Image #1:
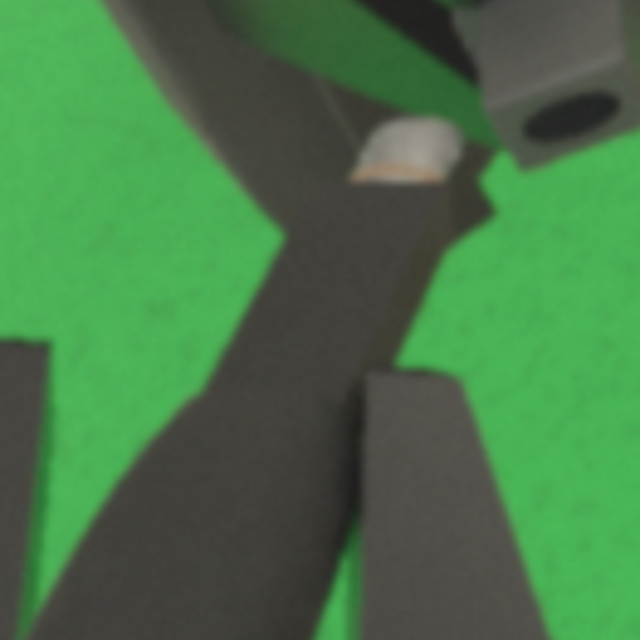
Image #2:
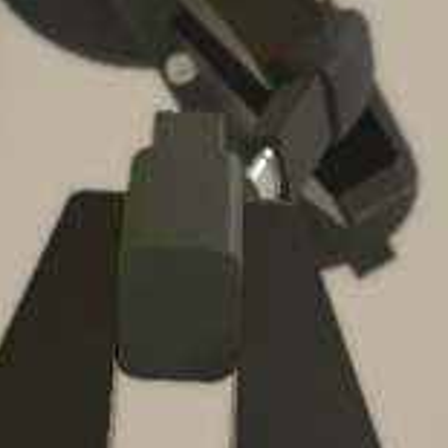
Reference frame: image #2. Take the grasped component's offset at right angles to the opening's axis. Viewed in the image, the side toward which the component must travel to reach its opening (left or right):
Left

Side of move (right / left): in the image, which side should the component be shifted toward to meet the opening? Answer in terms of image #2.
Left

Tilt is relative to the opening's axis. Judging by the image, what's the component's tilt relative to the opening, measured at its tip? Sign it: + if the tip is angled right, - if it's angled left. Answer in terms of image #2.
-13°

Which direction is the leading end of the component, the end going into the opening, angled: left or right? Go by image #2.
left

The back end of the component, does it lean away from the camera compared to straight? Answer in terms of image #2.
Yes

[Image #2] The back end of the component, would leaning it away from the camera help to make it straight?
No

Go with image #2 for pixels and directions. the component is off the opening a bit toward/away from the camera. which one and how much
away, 7.3 mm

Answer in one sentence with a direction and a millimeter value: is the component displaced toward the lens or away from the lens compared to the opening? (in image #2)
It is displaced 7.3 mm away from the lens.

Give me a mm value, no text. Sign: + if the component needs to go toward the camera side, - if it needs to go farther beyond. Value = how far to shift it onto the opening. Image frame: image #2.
7.3
